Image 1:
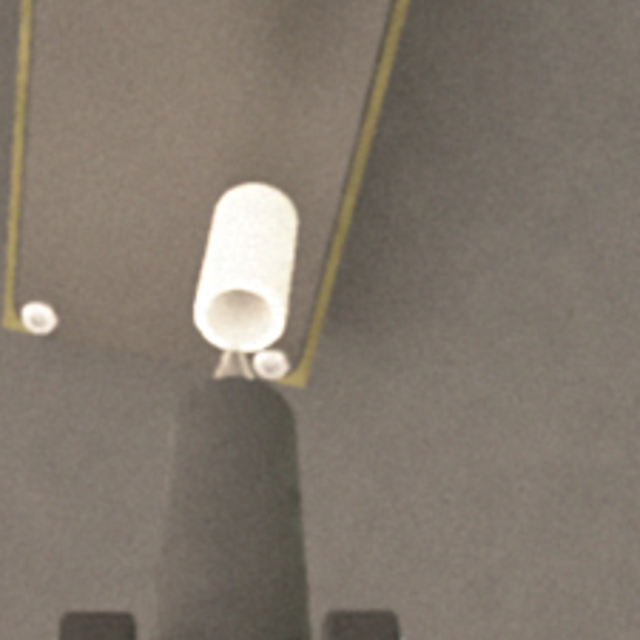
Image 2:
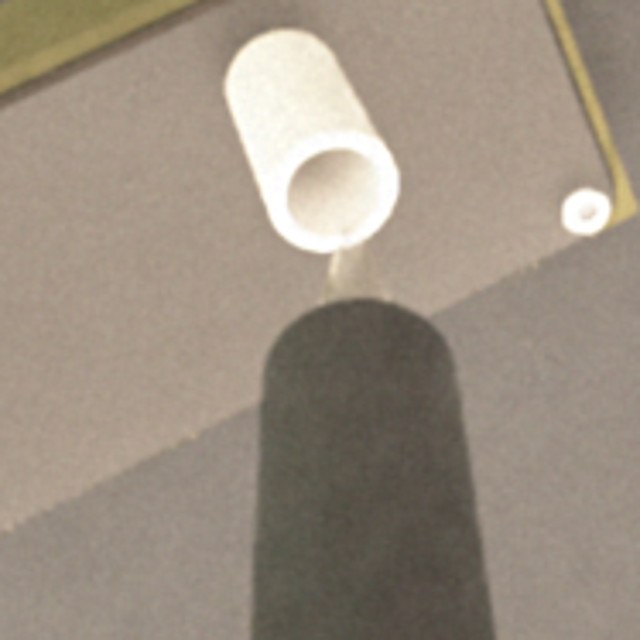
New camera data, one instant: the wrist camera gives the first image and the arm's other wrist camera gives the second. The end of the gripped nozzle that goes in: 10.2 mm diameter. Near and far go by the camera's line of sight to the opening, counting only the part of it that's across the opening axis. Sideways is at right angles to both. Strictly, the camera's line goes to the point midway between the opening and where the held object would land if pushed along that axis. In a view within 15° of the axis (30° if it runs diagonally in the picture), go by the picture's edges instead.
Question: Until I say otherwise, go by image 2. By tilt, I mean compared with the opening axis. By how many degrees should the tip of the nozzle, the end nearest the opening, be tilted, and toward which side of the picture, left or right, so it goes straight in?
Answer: 11° to the left
